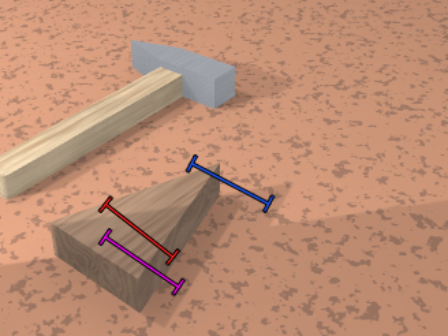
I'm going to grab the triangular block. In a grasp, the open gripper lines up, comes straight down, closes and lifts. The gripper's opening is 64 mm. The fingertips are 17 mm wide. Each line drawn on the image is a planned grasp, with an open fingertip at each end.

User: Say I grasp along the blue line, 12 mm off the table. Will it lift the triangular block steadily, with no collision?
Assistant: Yes.
